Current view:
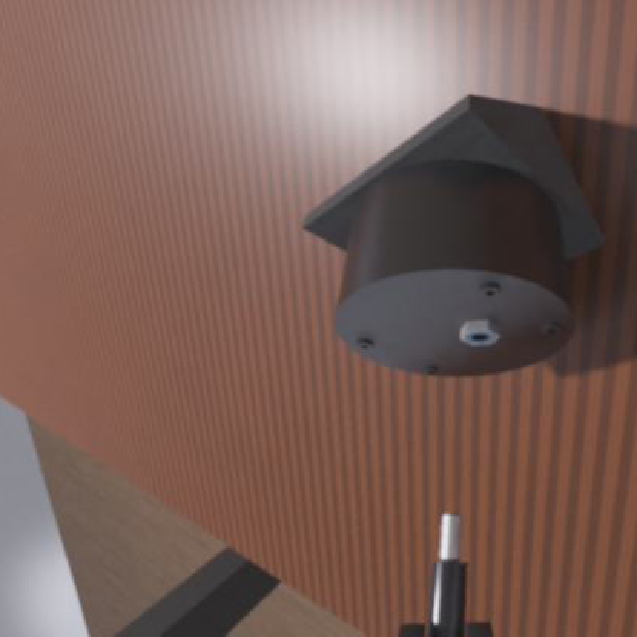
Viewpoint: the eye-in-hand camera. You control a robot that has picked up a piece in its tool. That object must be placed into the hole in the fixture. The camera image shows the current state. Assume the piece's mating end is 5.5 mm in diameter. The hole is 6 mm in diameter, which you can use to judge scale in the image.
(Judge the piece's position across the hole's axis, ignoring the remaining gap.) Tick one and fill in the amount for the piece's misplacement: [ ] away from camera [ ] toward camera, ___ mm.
Away from camera, 2.1 mm

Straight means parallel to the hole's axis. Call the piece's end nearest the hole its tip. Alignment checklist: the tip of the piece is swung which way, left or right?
right

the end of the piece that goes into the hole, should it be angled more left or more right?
left

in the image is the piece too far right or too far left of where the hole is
too far left

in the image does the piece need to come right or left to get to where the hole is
right

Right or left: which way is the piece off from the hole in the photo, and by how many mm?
Left, 7.7 mm
